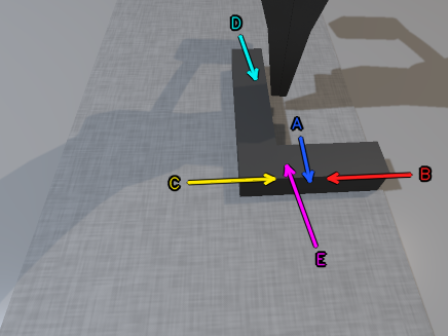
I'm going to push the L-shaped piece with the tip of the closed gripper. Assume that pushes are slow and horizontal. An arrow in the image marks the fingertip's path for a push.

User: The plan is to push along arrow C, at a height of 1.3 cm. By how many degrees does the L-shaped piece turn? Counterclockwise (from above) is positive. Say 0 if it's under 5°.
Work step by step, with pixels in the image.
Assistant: The push goes from (188, 182) to (273, 178).
In the image, it goes mostly right.
The center of mass is at (276, 131).
The push's line passes below the center of mass.
Pushing right, below the center of mass, turns it counterclockwise.
Answer: 18
